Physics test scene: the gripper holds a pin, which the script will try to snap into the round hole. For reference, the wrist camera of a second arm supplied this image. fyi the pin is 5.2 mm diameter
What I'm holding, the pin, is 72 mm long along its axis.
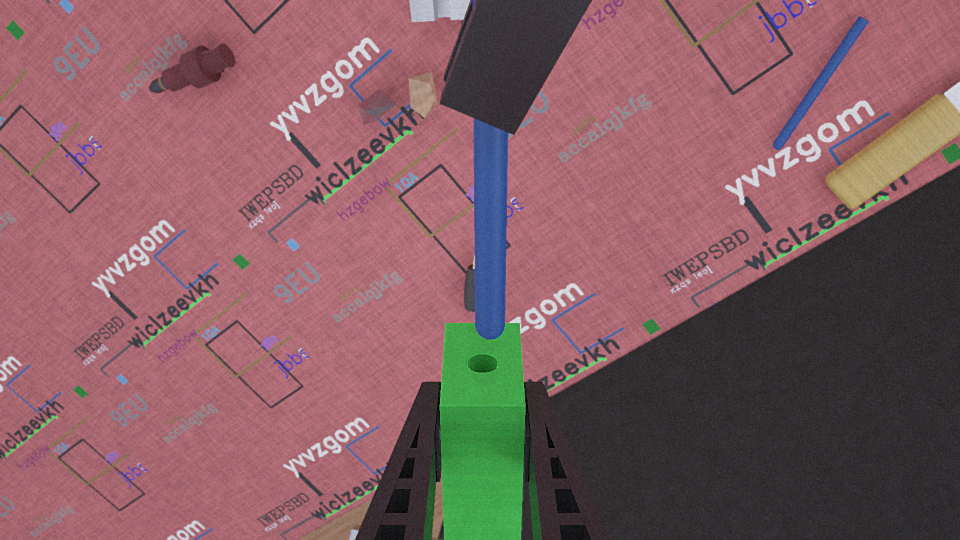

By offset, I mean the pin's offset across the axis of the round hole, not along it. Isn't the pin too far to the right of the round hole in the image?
Yes

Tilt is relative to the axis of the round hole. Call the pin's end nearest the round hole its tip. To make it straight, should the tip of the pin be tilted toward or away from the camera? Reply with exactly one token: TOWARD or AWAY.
TOWARD

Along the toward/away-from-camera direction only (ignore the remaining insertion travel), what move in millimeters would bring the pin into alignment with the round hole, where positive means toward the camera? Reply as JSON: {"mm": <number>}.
{"mm": -22.5}

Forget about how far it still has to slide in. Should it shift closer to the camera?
No

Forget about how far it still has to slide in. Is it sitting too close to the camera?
Yes
